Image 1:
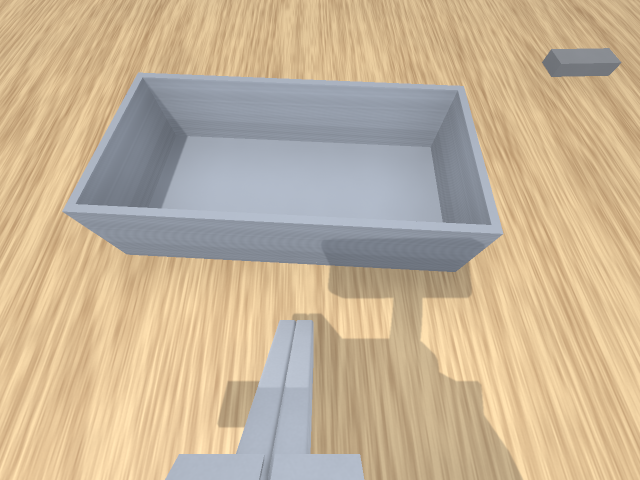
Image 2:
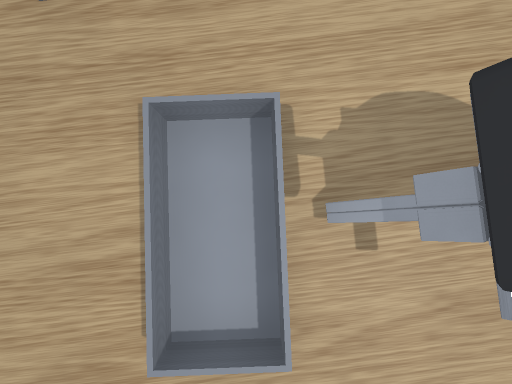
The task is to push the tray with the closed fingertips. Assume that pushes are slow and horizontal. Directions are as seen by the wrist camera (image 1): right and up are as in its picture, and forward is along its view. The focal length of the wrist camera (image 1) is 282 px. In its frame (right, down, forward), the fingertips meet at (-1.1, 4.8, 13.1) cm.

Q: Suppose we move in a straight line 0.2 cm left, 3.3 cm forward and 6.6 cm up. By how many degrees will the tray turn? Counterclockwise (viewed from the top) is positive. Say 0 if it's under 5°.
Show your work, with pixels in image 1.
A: The push goes from (296, 342) to (297, 209).
In image 1, it goes mostly up.
The center of mass is at (295, 178). Projected to the push's height, it's at (295, 184).
The push's line passes through the center of mass.
Pushing up, through the center of mass, slides it with almost no turn.
Answer: 0

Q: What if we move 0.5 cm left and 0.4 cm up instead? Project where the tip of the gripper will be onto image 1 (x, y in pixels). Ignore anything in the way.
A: (286, 334)

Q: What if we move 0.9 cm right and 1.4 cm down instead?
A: (315, 372)

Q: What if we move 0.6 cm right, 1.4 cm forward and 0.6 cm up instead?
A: (311, 321)
